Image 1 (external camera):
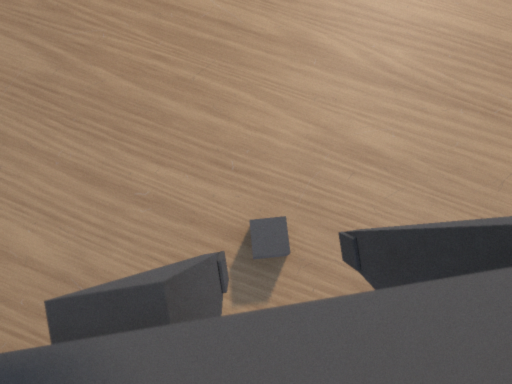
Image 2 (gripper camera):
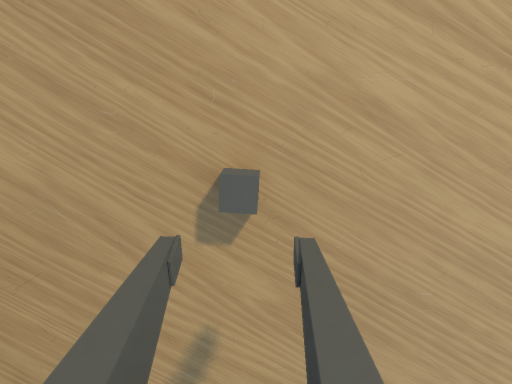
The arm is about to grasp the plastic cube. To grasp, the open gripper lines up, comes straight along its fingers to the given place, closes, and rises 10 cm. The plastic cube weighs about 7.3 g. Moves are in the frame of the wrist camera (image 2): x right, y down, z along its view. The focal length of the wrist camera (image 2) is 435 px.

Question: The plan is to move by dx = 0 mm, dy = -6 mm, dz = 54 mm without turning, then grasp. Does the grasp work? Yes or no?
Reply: No

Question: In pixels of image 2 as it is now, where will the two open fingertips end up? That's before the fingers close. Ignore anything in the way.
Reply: (198, 224) and (285, 224)

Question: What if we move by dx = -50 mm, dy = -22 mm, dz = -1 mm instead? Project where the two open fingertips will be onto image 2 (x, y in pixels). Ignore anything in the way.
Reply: (63, 195) and (175, 196)

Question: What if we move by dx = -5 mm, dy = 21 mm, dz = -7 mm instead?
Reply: (165, 299) and (282, 301)

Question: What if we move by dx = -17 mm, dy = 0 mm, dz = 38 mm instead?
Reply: (161, 237) and (254, 238)

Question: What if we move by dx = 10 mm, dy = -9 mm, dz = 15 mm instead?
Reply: (209, 223) and (313, 224)
